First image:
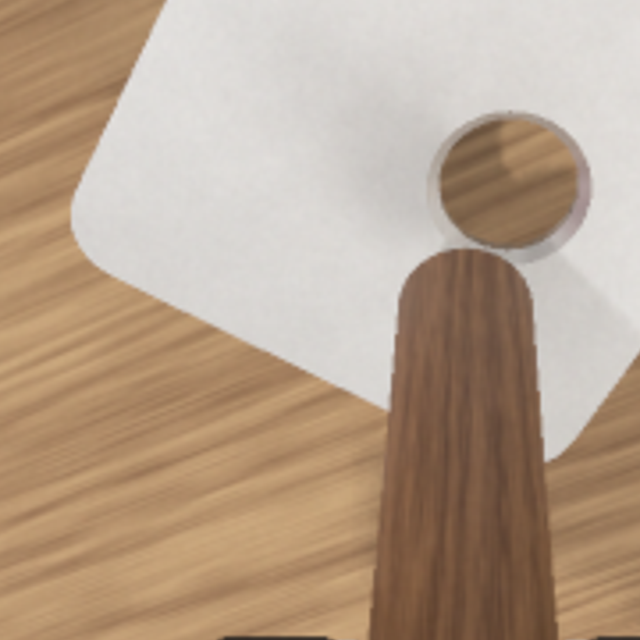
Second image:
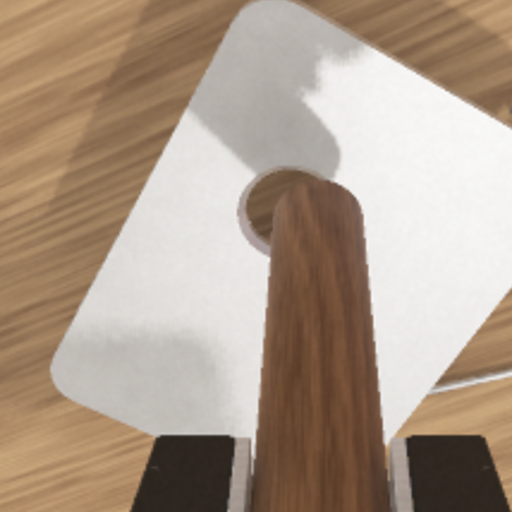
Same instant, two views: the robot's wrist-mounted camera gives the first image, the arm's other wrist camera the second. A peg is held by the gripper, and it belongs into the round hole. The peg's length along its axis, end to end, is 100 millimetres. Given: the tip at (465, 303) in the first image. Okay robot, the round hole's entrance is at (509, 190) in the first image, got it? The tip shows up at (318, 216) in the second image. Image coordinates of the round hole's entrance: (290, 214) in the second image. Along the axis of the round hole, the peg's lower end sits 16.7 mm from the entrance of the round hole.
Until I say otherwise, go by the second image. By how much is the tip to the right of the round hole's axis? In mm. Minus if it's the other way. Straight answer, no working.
5
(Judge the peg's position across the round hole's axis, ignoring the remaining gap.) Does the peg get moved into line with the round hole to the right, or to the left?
left
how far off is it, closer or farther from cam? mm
closer, 8 mm
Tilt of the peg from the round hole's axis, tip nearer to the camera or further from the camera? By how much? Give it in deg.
0 degrees
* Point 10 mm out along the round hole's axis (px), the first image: (511, 222)
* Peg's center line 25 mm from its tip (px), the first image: (464, 407)
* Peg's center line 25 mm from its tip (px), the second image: (318, 285)
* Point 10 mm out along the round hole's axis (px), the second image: (289, 237)
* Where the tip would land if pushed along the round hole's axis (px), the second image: (318, 179)
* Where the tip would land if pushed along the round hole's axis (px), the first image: (465, 245)
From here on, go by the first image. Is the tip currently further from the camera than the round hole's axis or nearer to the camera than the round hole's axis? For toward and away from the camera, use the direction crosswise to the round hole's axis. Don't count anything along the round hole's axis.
Further
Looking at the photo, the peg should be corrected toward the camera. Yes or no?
Yes
